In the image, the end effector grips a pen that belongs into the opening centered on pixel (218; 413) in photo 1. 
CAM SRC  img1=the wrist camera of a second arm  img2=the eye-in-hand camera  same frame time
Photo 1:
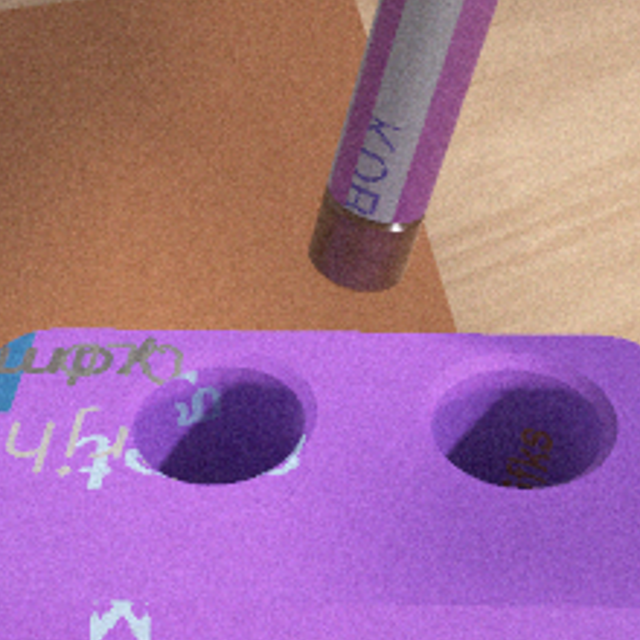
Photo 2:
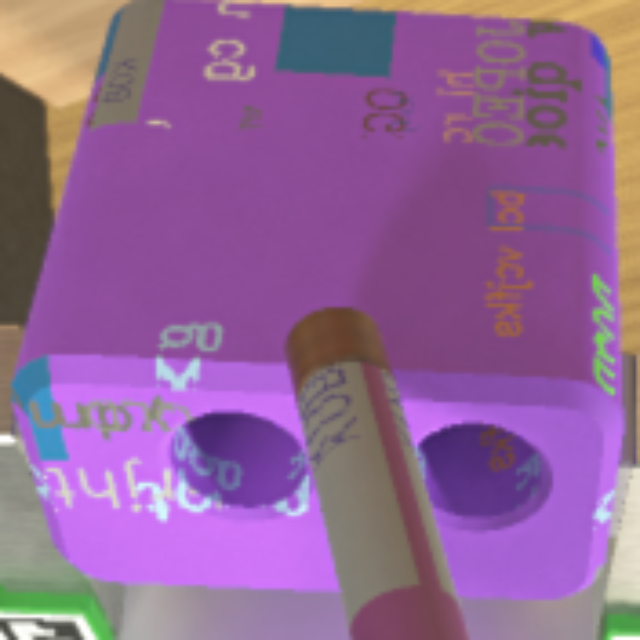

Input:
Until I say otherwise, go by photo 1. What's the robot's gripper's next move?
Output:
Swing the pen's tail end 14° left, pivoting on its leading end. Move the pen 13.8 mm left and 20.0 mm toward the camera. Then guide it straight in.
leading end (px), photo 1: [354, 267]
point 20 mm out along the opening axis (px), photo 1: [202, 236]
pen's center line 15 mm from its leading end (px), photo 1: [392, 147]
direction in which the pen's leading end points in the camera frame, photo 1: [-0.26, 0.78, 0.58]
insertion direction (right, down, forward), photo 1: [-0.01, 0.79, 0.62]
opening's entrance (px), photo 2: [237, 468]
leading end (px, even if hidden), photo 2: [332, 340]
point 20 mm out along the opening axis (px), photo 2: [216, 603]
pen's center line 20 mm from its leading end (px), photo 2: [367, 475]
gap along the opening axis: 1.2 mm
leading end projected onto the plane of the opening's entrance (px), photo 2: [333, 332]
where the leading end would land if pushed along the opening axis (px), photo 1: [354, 277]

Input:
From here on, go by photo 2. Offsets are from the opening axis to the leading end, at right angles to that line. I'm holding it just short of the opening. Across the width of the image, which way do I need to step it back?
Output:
To the left.

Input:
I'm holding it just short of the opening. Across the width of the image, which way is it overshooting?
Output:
To the right.
